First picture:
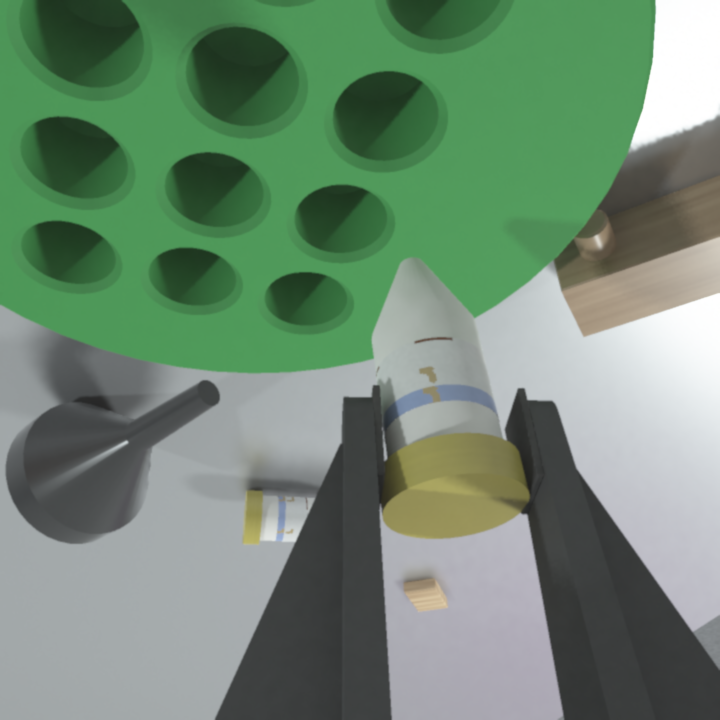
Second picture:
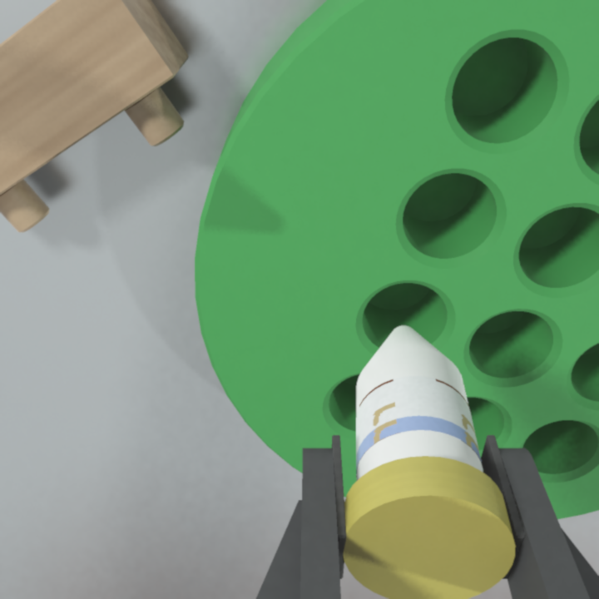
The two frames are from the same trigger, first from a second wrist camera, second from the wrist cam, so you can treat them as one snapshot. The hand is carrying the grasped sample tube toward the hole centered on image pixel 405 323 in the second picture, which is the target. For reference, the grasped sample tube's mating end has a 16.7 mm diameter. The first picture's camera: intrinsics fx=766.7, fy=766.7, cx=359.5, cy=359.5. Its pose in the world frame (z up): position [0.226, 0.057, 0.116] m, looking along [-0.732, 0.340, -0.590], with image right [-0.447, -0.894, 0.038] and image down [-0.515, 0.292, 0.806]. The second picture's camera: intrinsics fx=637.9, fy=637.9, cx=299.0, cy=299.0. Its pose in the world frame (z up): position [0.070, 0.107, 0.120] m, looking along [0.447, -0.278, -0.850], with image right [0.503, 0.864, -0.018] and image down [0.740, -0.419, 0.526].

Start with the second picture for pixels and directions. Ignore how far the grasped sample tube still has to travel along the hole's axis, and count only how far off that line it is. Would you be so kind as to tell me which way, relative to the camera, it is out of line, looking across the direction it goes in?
Toward the camera
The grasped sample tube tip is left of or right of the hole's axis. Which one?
Left
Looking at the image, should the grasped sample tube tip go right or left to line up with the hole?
Right
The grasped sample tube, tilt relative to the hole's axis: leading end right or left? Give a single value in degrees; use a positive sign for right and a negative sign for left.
3
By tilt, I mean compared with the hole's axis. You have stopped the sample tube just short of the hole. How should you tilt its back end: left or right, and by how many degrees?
Right, 3°
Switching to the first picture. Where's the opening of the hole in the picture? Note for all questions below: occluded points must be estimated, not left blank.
(386, 123)
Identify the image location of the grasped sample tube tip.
(411, 266)
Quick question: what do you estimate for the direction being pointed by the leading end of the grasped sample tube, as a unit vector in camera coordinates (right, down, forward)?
[-0.09, -0.80, 0.59]
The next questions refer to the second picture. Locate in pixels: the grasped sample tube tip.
(403, 335)
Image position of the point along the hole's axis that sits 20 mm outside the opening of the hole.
(418, 381)
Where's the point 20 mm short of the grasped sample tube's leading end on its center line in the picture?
(411, 411)
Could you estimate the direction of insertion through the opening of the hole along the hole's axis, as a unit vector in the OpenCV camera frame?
[0.02, -0.53, 0.85]
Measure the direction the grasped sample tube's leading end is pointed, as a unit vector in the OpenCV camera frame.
[0.07, -0.53, 0.85]
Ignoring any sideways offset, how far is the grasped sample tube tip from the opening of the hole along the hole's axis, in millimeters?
22 mm
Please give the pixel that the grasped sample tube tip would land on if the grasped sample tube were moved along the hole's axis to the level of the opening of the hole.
(390, 274)
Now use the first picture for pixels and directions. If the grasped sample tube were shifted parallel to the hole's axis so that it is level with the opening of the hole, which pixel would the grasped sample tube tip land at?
(402, 179)
